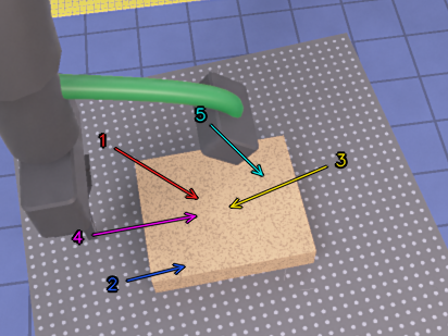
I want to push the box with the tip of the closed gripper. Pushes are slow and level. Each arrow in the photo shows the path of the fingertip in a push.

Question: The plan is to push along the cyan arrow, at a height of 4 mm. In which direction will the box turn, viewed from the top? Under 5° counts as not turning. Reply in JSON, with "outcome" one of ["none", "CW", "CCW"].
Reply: {"outcome": "CW"}
